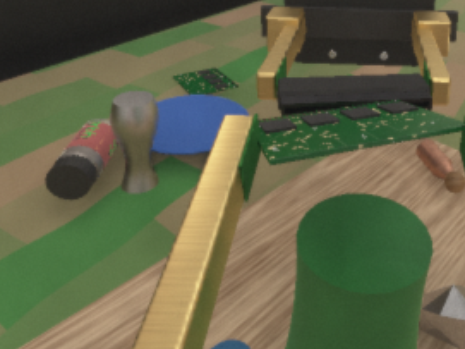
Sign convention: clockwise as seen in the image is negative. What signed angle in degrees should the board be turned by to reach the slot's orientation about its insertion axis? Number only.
-2
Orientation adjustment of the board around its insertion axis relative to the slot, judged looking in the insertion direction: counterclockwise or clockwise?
clockwise
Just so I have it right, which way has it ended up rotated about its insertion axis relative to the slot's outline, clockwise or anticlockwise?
Anticlockwise
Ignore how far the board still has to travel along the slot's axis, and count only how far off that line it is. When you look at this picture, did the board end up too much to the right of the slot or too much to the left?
left
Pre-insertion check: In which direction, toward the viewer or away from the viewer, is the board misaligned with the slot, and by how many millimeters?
Toward the viewer, 9 mm
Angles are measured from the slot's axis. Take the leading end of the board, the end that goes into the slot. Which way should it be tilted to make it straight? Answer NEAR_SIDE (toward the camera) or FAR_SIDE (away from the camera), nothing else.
NEAR_SIDE
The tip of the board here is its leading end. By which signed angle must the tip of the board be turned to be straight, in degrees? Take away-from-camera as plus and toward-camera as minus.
-14°
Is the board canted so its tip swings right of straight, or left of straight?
Left
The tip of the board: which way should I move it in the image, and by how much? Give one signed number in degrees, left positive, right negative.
-15°
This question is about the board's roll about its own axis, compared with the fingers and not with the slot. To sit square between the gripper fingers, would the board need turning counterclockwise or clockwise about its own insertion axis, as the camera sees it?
Clockwise
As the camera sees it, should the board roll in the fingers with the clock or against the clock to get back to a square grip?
with the clock
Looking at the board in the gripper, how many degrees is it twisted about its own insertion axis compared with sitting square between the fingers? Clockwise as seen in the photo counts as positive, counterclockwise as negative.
-5°
